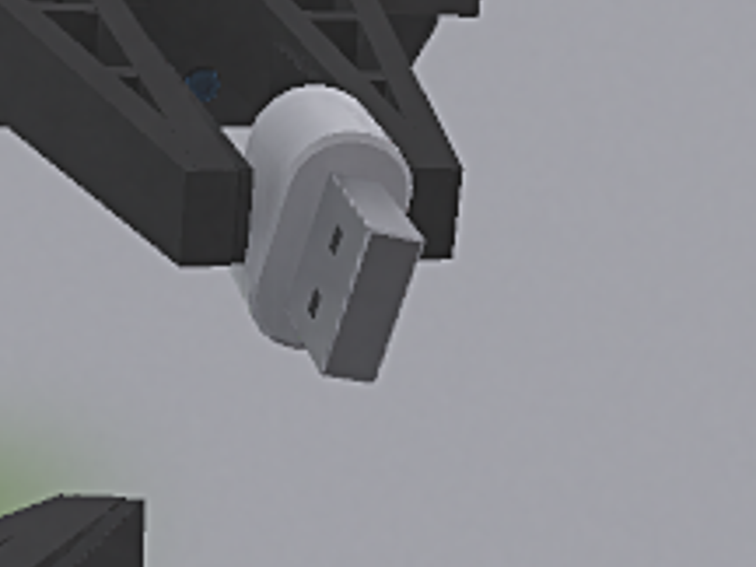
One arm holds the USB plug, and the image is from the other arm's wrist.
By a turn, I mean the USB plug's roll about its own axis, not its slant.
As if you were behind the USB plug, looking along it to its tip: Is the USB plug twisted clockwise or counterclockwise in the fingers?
Counterclockwise
